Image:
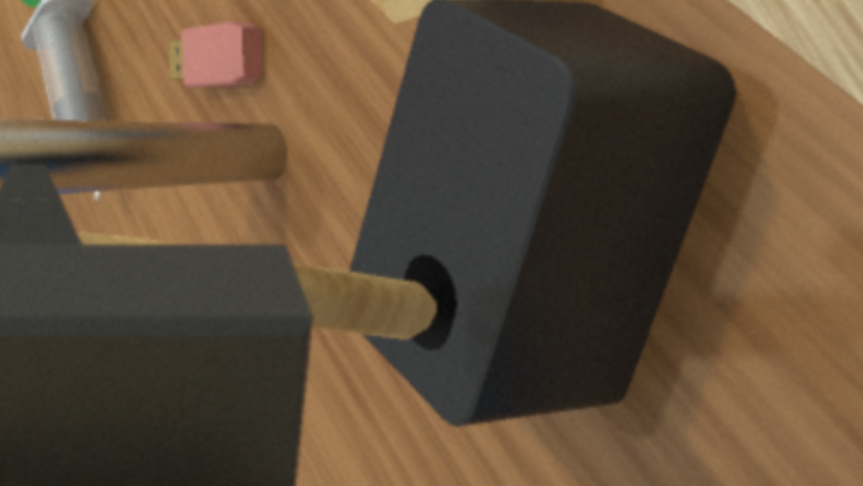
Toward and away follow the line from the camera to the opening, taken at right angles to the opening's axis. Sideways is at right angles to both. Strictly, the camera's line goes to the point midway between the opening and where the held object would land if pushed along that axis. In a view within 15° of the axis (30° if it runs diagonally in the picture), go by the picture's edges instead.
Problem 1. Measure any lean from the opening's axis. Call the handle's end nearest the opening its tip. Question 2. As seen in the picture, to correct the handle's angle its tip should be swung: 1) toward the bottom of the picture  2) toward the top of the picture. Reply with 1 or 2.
2
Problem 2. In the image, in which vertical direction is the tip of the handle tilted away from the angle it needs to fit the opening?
Down
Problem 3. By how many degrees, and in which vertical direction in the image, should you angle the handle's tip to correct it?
8° up
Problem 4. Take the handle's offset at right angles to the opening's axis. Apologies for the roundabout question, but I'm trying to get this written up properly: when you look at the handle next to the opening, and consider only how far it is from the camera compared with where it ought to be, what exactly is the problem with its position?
It's too close to the camera
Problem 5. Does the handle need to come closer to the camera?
No.
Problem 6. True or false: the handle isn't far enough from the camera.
True
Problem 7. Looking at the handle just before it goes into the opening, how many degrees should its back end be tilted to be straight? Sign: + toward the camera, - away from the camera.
-14°
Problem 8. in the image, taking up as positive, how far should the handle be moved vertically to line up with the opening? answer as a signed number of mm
+1.7 mm
